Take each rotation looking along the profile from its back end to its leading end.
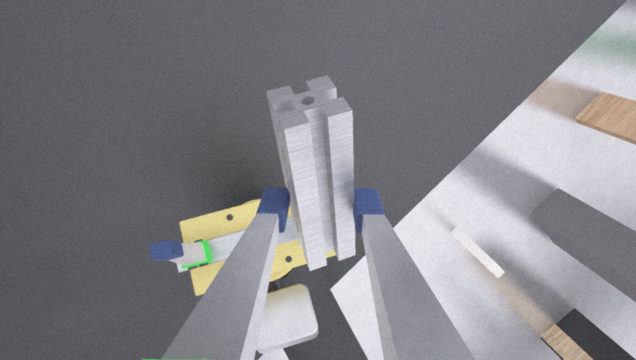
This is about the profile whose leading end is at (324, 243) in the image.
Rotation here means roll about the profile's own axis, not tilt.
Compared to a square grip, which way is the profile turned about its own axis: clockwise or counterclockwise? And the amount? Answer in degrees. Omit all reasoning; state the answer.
counterclockwise, 20°
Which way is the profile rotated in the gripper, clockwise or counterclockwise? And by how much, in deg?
counterclockwise, 20°
